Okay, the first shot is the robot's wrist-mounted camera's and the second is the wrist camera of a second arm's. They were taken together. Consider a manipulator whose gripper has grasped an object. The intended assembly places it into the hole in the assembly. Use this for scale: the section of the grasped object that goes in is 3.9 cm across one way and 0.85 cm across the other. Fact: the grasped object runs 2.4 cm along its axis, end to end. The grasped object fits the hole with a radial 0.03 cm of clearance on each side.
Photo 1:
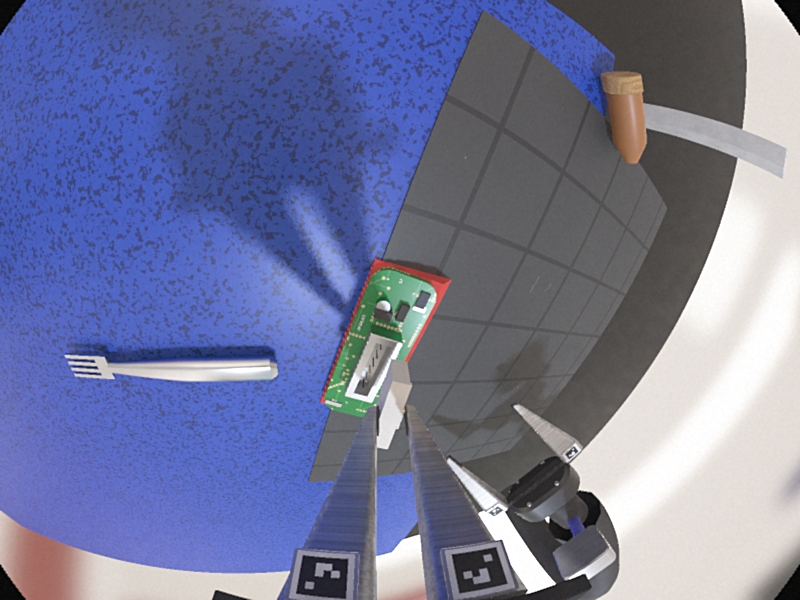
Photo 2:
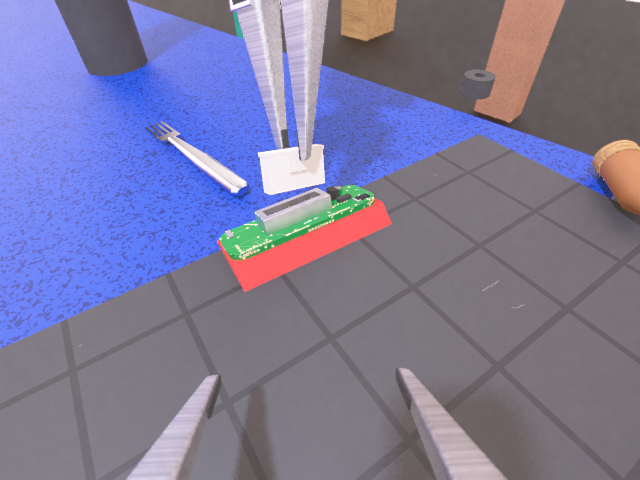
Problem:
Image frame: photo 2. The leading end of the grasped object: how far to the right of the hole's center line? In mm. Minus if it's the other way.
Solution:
4.3
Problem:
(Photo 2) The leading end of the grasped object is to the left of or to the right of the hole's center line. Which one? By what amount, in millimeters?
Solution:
Right, 4.3 mm
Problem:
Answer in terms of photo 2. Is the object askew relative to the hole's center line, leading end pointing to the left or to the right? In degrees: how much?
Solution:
Left, 7 degrees
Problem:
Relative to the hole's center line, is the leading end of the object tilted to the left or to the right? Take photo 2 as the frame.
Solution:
Left
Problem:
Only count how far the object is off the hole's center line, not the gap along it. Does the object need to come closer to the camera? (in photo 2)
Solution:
No.
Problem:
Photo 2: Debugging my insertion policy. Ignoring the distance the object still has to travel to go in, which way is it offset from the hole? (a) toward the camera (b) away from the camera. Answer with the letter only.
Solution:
a
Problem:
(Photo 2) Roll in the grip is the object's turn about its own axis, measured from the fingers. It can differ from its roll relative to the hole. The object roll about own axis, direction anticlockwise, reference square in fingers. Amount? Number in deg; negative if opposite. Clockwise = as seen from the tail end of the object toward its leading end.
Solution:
-17
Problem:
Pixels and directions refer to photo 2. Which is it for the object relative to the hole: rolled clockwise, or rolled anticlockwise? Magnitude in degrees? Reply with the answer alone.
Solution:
Anticlockwise, 6 degrees
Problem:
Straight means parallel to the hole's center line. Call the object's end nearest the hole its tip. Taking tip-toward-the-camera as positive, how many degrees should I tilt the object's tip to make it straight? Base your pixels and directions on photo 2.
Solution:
-9 degrees
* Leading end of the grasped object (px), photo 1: [388, 390]
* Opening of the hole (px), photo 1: [371, 371]
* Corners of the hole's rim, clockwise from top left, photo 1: [376, 342], [392, 347], [367, 396], [353, 393]
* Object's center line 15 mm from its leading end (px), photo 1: [389, 407]
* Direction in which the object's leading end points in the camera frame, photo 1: [-0.05, -0.27, 0.96]
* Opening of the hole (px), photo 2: [292, 202]
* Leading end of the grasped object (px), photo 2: [295, 187]
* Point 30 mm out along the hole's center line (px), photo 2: [281, 159]
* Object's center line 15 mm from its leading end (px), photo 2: [293, 163]
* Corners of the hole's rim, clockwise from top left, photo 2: [262, 211], [314, 191], [321, 194], [267, 215]
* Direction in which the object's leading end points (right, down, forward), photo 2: [0.07, 0.93, 0.37]
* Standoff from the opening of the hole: 13.2 mm
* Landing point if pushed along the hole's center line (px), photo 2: [299, 206]
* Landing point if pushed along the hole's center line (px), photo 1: [387, 374]
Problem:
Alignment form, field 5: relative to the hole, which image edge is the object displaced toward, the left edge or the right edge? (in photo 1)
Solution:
Right edge
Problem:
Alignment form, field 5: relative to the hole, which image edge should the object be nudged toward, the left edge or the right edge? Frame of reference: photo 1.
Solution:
Left edge
